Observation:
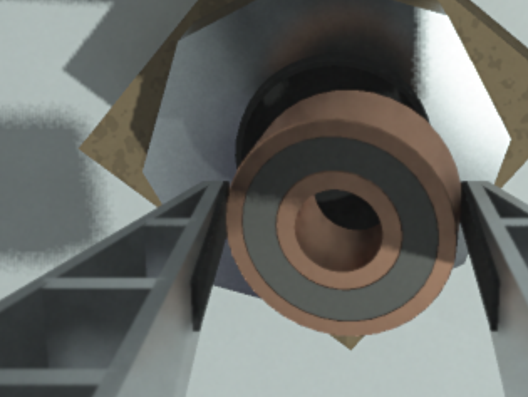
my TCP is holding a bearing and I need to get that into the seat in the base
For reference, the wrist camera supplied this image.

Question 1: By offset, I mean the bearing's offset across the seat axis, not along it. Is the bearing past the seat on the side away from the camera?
No
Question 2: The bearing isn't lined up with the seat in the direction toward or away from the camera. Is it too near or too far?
Too near
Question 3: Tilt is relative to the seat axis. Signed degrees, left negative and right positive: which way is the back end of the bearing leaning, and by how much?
-10°
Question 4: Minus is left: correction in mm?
-4 mm
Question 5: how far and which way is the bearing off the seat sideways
4 mm right
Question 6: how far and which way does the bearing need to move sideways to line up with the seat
4 mm left
